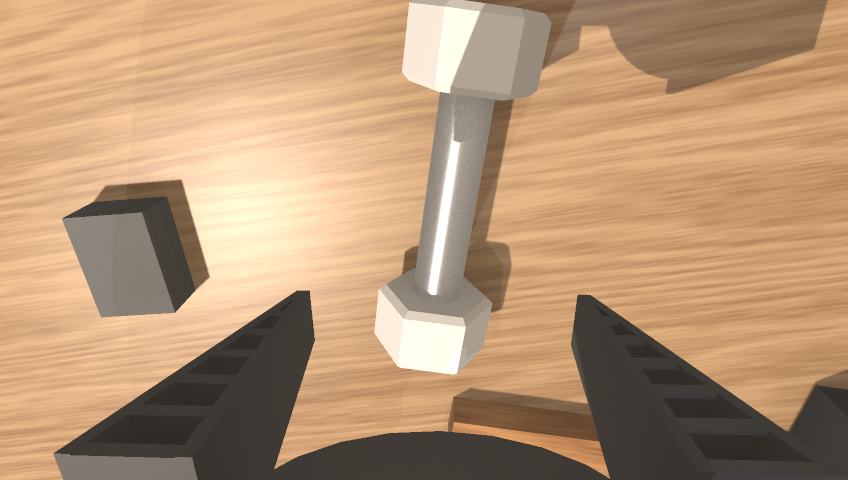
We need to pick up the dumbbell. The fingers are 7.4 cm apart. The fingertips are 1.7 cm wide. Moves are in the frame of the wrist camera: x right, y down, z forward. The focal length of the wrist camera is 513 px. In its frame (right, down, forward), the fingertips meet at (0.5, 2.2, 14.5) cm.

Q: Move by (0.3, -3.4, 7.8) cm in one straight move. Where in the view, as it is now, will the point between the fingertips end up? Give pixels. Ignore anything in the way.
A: (443, 212)

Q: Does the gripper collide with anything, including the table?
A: No

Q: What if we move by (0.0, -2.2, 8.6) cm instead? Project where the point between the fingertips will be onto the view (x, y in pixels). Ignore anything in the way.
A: (435, 241)

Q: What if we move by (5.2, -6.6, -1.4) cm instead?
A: (649, 67)
